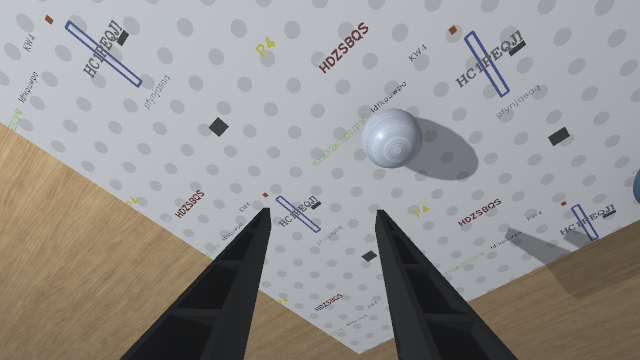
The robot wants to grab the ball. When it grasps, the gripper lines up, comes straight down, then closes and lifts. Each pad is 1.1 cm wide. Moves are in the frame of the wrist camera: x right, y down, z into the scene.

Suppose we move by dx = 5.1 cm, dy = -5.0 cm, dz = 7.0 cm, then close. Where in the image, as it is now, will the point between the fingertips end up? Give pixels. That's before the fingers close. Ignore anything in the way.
[393, 133]

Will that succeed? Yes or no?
Yes

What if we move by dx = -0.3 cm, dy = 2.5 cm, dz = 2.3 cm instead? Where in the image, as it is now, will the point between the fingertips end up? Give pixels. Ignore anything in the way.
[316, 259]

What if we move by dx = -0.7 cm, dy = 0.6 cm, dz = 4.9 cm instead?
[310, 217]
